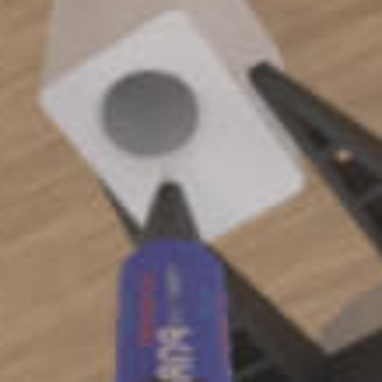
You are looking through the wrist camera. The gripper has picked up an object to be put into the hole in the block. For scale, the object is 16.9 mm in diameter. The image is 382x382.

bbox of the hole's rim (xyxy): [99, 74, 199, 162]
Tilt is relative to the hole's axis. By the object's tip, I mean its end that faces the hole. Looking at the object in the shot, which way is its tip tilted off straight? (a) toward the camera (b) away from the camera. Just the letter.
a
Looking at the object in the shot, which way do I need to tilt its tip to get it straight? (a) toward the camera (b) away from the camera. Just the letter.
b
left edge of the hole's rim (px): (99,120)
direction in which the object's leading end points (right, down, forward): [0.02, -0.63, 0.77]
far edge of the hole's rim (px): (150,162)
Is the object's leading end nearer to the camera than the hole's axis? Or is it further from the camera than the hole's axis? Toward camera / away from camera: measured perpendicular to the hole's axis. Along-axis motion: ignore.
further
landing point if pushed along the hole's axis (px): (168,152)
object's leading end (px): (169,166)
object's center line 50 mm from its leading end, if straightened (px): (173,345)
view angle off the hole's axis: 29.5°
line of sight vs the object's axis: 33.8°
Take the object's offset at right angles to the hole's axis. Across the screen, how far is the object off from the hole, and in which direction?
3.3 mm to the right
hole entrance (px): (149,119)
